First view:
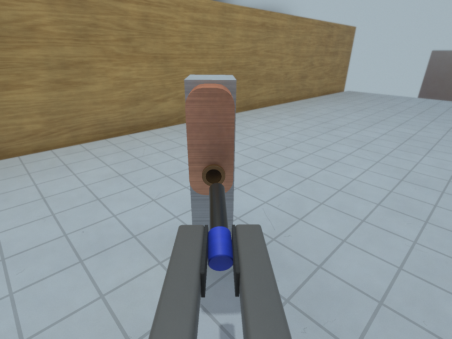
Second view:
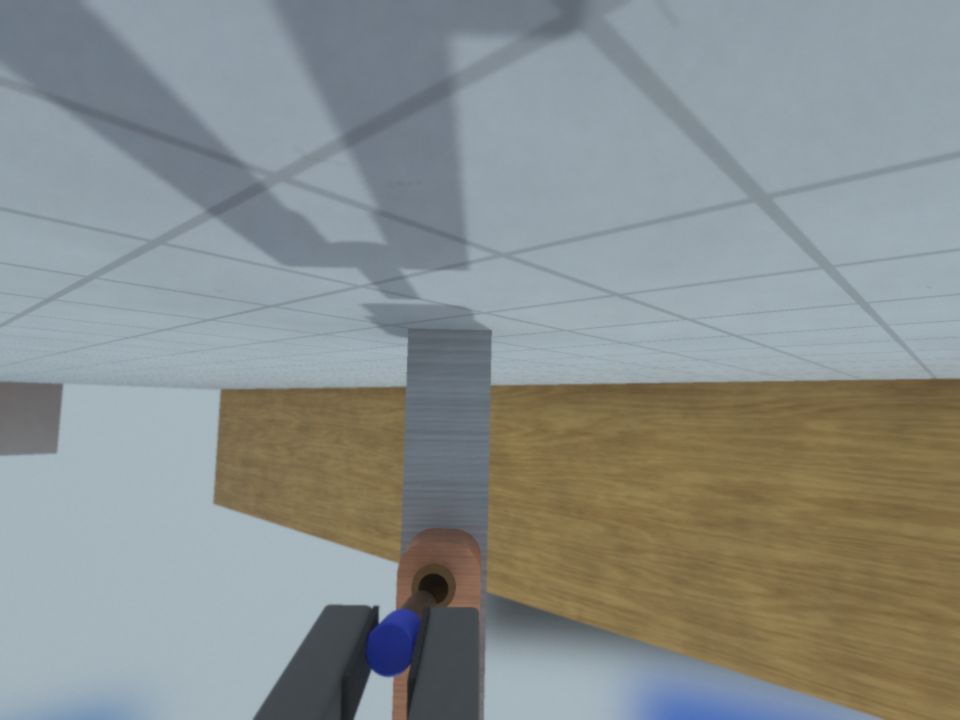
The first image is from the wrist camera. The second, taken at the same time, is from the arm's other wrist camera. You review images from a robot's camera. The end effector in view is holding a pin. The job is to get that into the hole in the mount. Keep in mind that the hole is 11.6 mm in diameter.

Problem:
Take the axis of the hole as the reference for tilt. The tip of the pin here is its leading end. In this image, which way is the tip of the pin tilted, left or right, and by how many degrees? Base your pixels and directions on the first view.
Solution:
Left, 2 degrees
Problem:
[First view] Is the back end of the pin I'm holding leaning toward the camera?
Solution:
No.
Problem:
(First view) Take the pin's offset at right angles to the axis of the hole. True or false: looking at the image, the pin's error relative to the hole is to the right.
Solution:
True
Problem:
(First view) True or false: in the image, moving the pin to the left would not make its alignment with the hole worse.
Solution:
True
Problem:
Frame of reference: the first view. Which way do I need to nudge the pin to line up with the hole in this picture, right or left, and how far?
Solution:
Left, 2.3 mm
